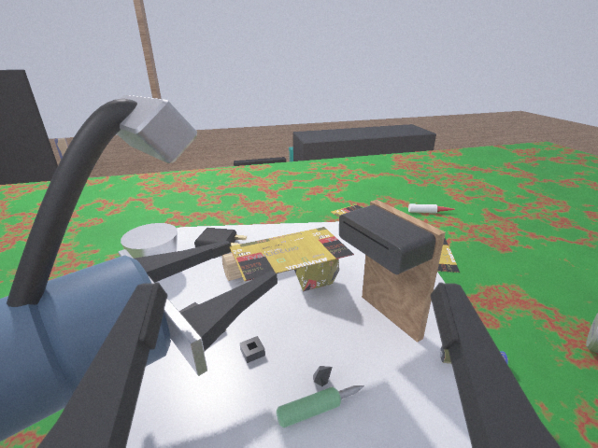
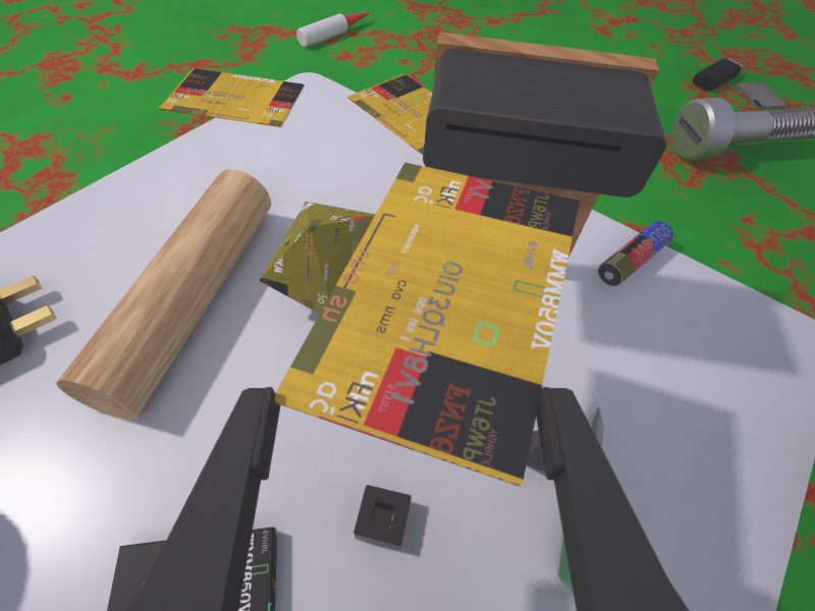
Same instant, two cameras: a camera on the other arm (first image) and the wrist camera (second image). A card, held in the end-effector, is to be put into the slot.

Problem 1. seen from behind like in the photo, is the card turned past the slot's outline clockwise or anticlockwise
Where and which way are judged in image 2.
anticlockwise
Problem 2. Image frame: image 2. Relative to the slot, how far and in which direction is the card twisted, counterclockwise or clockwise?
It's twisted 2.9° counterclockwise.
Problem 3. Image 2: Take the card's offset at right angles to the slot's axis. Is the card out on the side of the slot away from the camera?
Yes
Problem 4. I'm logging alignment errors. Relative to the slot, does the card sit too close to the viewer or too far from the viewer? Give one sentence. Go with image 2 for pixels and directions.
It sits too far from the viewer.
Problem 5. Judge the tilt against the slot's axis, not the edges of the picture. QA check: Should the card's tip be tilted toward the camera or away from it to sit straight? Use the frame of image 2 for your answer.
The tip should be tilted 1.6° toward the camera.
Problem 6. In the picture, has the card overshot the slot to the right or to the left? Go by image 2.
It has overshot to the left.
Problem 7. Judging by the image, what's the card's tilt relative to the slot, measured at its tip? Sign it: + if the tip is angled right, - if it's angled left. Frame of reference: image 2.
10.6°
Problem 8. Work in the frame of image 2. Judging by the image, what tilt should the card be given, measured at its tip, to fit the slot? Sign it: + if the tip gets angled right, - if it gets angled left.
-10.6°
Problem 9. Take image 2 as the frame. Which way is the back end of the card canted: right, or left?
It's canted left.
